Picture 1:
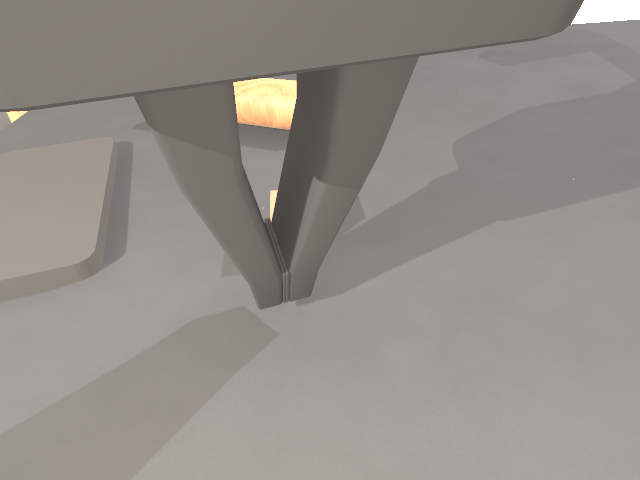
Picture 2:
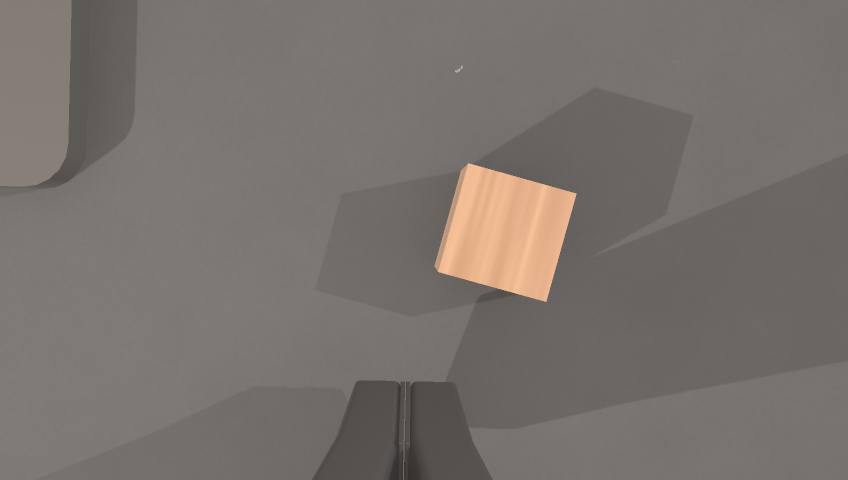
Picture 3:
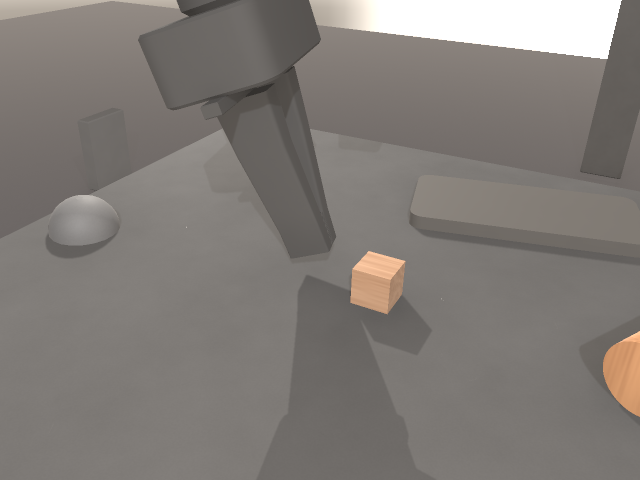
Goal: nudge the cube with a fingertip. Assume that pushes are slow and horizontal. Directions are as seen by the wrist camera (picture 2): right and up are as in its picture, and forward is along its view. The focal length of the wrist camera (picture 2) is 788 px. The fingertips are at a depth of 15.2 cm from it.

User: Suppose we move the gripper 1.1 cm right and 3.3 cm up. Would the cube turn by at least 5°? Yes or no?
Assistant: Yes
